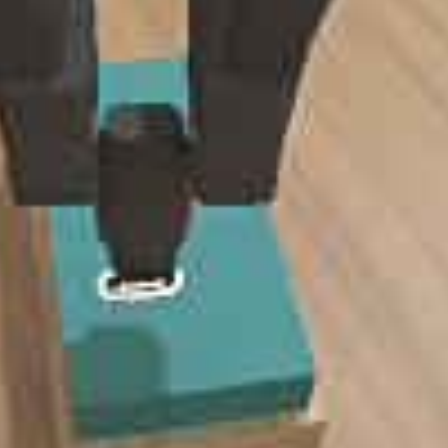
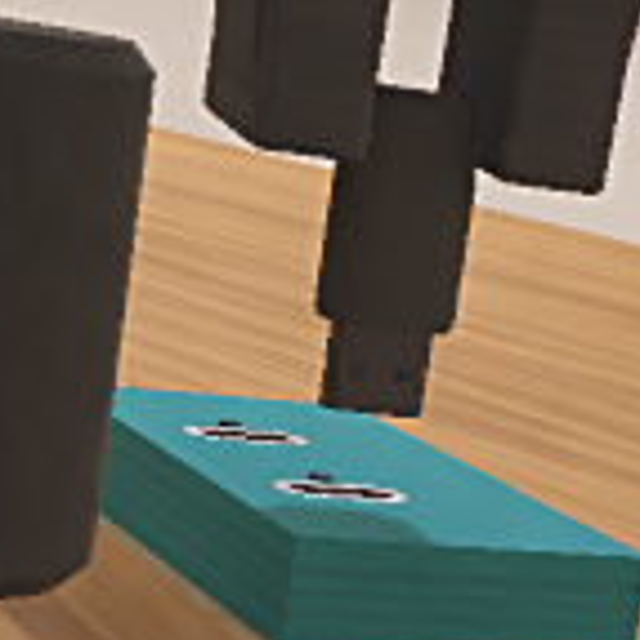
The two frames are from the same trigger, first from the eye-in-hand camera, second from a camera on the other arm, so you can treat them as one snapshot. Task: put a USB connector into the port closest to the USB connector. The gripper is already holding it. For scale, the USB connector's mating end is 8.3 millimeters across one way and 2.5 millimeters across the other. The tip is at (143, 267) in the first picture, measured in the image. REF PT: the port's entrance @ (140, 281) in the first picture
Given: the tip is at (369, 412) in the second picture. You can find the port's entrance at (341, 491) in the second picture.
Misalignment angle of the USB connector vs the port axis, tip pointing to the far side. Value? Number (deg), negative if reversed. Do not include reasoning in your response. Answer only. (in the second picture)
0
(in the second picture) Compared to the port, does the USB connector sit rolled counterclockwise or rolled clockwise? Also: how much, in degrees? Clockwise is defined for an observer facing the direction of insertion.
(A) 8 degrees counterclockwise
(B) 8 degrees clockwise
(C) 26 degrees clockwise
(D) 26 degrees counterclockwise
B
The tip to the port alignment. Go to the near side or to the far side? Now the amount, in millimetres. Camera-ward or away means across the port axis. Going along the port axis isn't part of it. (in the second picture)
far side, 2.9 mm
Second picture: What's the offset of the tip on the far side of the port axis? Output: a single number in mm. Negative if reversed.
-2.9
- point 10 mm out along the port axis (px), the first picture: (139, 232)
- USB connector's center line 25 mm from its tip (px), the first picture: (143, 120)
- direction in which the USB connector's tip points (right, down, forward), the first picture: [0.00, 0.71, 0.70]
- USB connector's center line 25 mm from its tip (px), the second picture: (418, 90)
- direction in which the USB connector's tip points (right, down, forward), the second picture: [-0.16, 0.96, 0.23]
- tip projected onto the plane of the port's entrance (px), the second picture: (355, 500)
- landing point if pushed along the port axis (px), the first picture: (143, 301)
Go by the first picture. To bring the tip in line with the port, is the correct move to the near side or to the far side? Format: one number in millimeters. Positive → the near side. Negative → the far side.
-3.1
